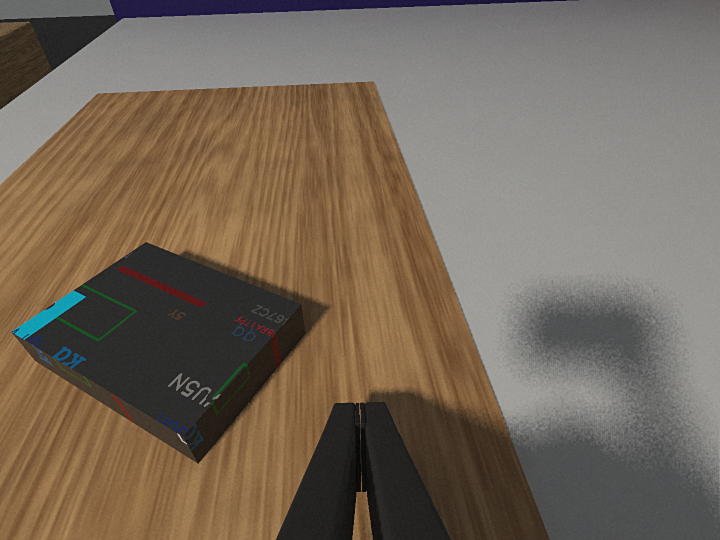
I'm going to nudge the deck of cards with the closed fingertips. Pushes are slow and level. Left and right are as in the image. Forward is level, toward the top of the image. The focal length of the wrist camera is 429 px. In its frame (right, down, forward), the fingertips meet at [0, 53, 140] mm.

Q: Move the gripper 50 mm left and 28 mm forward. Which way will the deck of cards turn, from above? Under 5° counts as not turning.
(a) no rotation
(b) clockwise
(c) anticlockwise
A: a
